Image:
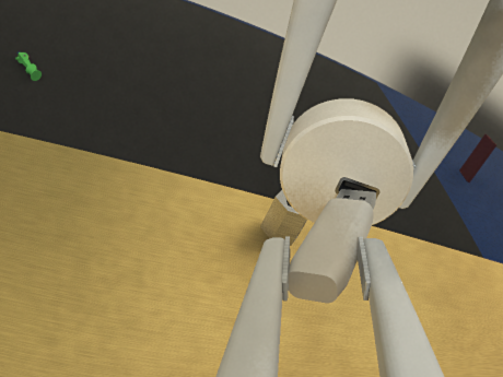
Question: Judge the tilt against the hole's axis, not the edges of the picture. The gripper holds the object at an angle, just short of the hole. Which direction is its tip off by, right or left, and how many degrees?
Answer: Right, 15 degrees

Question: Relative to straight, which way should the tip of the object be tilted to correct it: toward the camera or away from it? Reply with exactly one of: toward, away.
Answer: toward

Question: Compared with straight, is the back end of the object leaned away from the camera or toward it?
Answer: Toward the camera

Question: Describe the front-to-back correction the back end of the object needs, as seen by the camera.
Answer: Leaning away from the camera

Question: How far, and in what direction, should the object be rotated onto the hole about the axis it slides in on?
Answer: 25 degrees clockwise

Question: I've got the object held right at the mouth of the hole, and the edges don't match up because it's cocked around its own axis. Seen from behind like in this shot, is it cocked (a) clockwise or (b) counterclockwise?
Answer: b

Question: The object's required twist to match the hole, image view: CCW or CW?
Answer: CW

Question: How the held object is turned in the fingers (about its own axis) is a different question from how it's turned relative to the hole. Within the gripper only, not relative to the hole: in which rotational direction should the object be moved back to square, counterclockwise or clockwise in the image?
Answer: Clockwise
